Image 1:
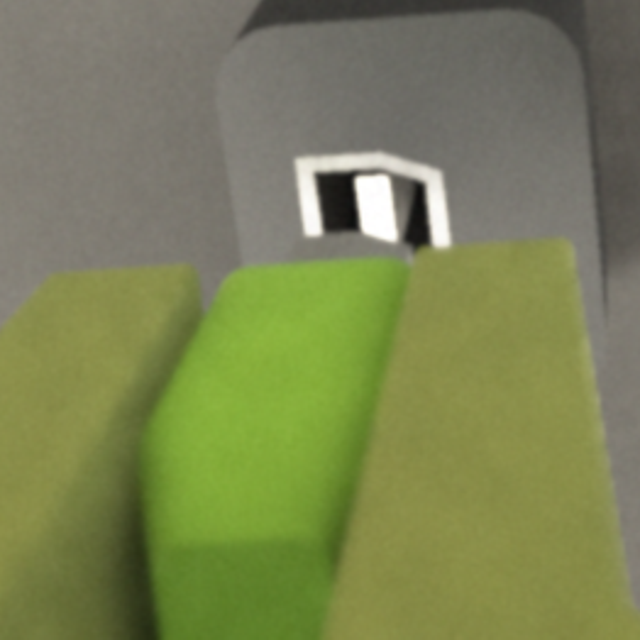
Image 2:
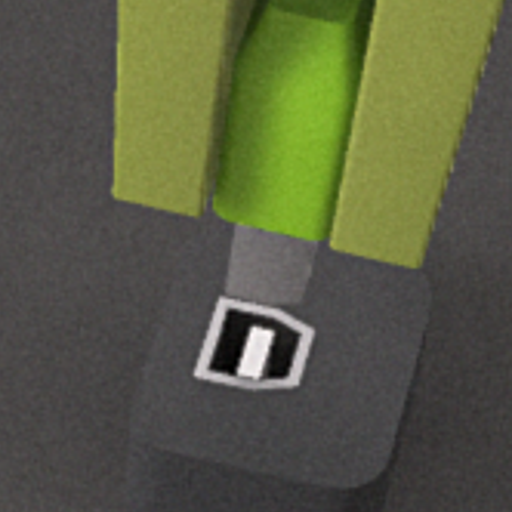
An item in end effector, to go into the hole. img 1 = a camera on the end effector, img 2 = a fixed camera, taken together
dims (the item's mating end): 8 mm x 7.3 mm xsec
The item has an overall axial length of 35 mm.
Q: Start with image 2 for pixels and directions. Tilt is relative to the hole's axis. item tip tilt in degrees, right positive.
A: -2
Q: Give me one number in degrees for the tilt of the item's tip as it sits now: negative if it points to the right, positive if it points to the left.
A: +2°
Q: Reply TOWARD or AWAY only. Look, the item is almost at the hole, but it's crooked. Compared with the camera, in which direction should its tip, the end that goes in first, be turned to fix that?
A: AWAY
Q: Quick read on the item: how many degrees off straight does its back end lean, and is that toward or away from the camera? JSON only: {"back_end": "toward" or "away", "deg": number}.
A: {"back_end": "away", "deg": 5}
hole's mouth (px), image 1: (375, 223)
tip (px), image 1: (360, 288)
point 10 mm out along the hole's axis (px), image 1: (354, 295)
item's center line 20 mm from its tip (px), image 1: (310, 450)
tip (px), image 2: (270, 277)
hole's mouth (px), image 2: (256, 347)
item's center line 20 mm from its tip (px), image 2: (297, 119)
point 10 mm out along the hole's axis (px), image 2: (264, 280)
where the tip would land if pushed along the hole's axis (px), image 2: (262, 344)
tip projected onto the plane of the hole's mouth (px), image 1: (381, 216)
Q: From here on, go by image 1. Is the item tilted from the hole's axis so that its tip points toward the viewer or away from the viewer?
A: away
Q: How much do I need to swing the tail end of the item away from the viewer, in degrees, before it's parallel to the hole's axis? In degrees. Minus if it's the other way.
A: 5
